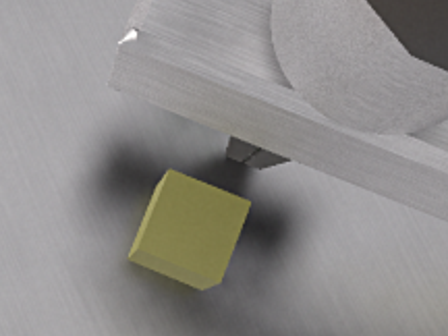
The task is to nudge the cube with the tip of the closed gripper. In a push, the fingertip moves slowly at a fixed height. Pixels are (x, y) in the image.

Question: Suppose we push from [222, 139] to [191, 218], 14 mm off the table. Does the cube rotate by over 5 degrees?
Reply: No.
